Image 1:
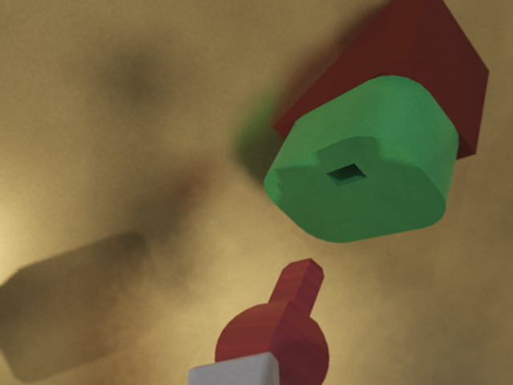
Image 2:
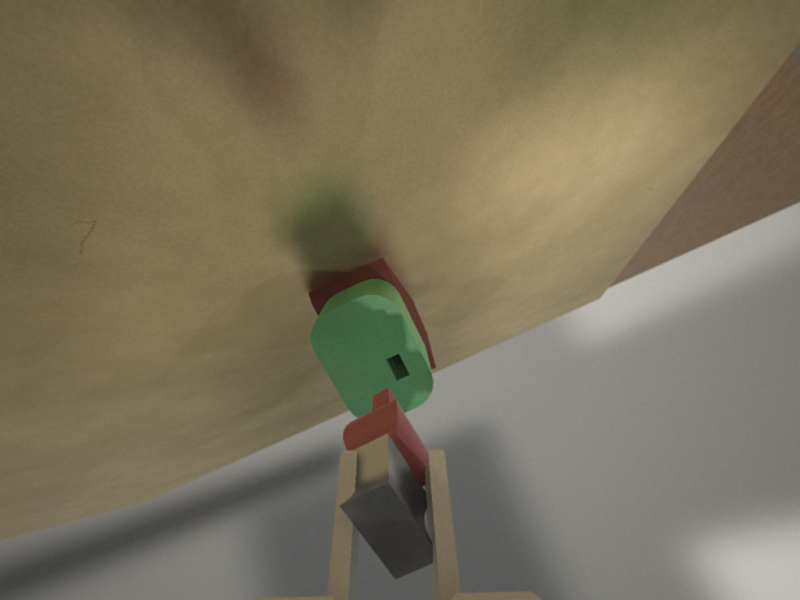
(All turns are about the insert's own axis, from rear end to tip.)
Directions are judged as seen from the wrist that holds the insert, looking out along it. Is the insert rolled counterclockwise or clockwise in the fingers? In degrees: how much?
28° counterclockwise

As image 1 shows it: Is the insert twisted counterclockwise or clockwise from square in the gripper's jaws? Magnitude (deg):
28° counterclockwise
